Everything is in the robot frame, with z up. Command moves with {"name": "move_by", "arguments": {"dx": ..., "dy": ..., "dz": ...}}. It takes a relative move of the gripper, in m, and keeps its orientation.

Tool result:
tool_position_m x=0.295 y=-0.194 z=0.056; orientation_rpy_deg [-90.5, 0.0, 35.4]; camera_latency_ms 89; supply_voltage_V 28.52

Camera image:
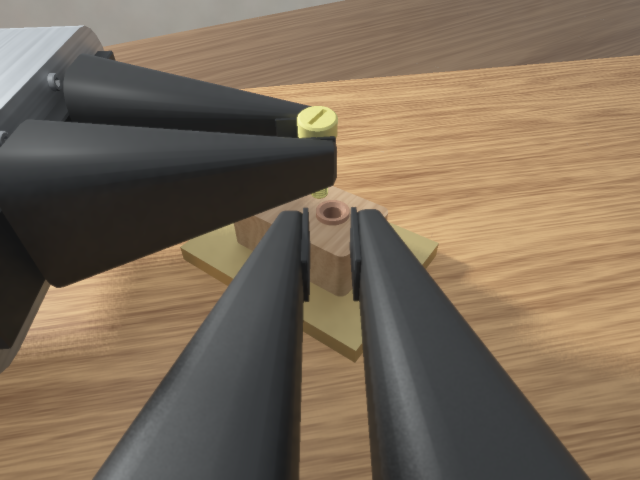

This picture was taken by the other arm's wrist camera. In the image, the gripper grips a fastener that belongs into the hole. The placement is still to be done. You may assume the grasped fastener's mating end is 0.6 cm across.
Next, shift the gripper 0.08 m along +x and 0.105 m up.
{"name": "move_by", "arguments": {"dx": 0.080, "dy": 0.000, "dz": 0.105}}

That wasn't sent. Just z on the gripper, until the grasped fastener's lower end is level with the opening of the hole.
{"name": "move_by", "arguments": {"dx": 0.000, "dy": 0.000, "dz": -0.008}}

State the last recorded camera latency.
89 ms
